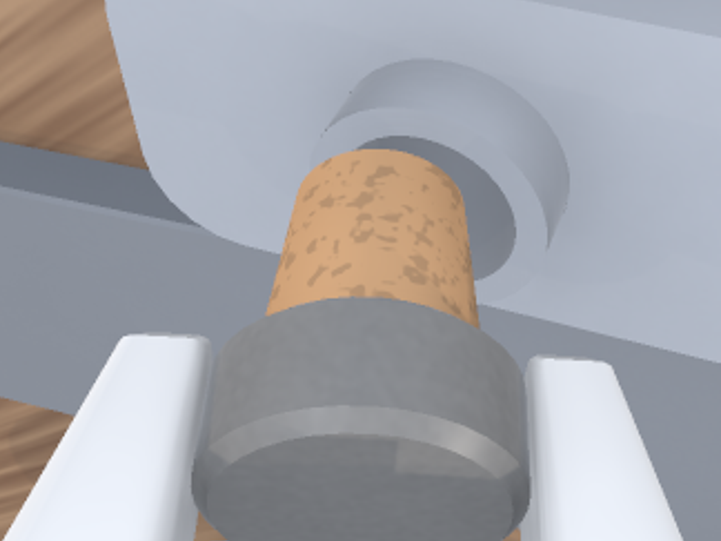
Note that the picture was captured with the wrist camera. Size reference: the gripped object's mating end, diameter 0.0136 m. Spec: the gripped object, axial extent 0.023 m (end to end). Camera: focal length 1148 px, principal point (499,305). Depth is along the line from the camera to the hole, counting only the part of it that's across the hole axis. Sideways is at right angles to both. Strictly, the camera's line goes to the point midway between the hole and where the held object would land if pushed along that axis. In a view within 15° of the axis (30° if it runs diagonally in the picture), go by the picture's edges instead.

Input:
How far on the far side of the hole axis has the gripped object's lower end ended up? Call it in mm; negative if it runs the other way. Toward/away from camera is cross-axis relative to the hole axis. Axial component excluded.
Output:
-2
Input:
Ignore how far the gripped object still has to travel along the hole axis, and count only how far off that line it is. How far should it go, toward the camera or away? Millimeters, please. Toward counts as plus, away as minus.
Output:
-2 mm
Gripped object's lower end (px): (380,210)
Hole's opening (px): (425,213)
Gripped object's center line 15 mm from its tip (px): (369,390)
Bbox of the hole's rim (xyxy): [337, 136, 515, 283]
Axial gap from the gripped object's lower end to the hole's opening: 4 mm
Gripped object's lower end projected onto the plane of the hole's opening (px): (401,174)
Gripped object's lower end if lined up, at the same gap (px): (406,249)
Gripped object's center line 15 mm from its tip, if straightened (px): (288,368)
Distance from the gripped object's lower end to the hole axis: 4 mm
